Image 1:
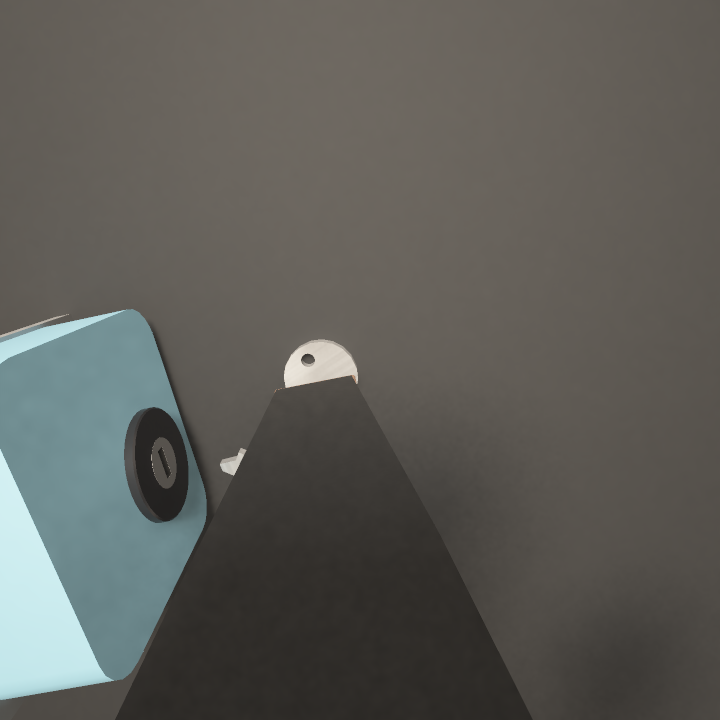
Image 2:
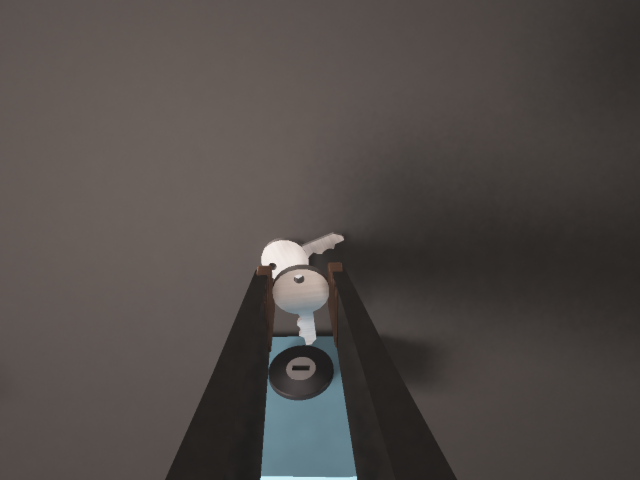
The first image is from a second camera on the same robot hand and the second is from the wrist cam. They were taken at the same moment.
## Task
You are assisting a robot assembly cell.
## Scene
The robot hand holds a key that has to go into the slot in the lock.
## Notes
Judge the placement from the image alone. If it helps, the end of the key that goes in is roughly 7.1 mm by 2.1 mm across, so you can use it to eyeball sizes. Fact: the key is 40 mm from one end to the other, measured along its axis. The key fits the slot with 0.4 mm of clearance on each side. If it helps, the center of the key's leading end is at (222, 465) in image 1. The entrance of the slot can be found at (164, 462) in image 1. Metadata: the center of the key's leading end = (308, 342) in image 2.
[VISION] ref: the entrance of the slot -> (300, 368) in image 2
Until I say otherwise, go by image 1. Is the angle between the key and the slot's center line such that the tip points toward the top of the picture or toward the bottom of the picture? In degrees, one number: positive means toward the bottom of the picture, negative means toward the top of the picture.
0

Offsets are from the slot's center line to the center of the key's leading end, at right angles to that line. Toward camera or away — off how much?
2.2 mm away from the camera.

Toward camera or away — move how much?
2.2 mm toward the camera.

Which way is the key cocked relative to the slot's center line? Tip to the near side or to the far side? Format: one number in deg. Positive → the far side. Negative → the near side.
+6

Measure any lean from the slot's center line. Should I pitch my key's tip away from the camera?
No.
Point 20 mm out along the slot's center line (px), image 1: (240, 447)
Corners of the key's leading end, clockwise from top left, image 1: (222, 459), (225, 466), (222, 471), (219, 464)
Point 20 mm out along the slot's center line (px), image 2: (297, 332)
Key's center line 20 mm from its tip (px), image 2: (303, 307)
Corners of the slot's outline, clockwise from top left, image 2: (292, 365), (309, 365), (309, 370), (291, 370)
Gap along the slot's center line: 14.0 mm
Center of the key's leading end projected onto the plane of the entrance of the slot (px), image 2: (310, 367)
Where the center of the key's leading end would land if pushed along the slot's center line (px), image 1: (170, 475)
